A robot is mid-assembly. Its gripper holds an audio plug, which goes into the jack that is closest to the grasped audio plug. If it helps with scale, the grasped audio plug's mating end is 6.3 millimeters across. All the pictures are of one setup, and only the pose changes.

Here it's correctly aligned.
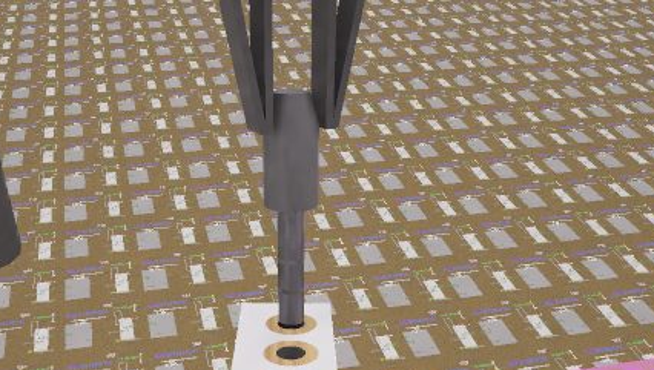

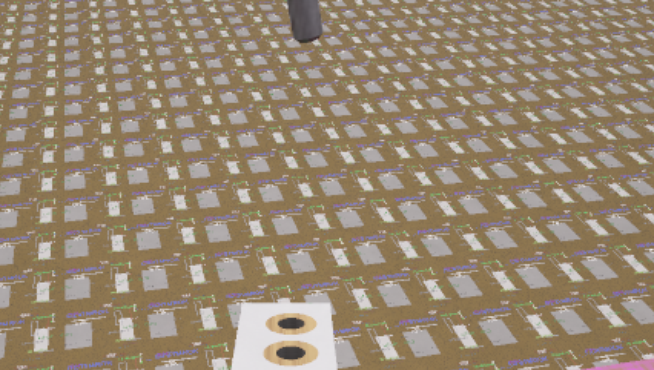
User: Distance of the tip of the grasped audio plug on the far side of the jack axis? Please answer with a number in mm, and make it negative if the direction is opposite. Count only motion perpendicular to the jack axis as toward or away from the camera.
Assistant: 2
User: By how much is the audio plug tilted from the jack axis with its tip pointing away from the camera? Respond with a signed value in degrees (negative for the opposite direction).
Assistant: 10
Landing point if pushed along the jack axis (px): (306, 321)

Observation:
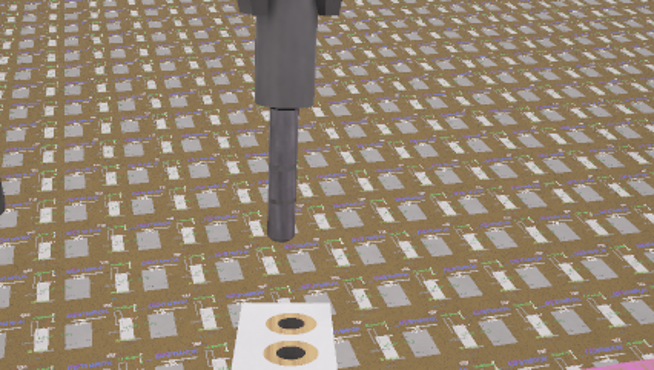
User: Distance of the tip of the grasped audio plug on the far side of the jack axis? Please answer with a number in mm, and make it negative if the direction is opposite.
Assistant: -2
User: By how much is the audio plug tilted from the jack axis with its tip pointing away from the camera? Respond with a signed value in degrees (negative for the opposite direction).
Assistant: 1
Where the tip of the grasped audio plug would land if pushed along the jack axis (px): (281, 327)
